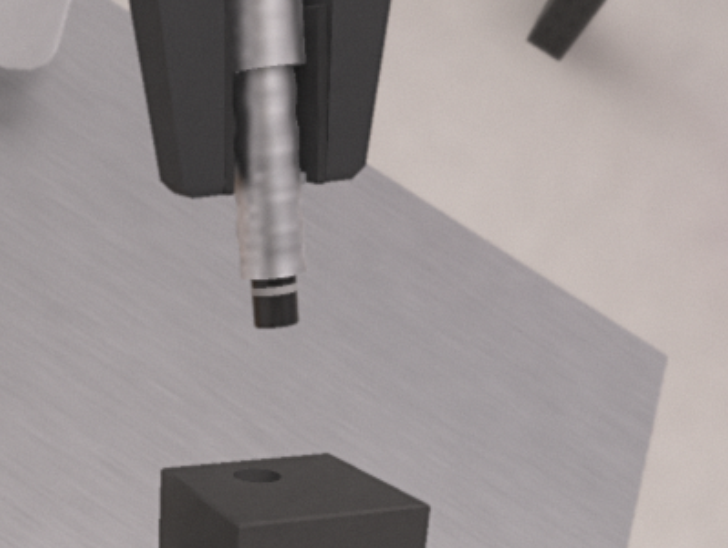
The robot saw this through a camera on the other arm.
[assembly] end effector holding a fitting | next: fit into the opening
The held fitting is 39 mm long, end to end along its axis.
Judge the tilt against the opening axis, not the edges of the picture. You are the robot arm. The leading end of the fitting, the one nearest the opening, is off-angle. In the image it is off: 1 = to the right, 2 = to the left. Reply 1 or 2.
1
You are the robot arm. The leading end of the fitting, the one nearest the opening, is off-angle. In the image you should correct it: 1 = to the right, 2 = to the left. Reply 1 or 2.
2
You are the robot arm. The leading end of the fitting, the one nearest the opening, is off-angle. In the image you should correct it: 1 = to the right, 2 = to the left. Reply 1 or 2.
2
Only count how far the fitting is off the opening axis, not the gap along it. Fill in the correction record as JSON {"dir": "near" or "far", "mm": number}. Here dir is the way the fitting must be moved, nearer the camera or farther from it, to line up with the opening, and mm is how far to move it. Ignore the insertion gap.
{"dir": "far", "mm": 2.0}
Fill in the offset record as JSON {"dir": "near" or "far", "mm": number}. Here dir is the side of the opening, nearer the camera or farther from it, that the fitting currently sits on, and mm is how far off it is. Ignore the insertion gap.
{"dir": "near", "mm": 2.0}
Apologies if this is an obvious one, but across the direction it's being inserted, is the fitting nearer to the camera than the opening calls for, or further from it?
nearer
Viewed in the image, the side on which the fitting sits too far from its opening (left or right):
Right
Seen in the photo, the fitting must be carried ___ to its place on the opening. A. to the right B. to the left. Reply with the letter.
B
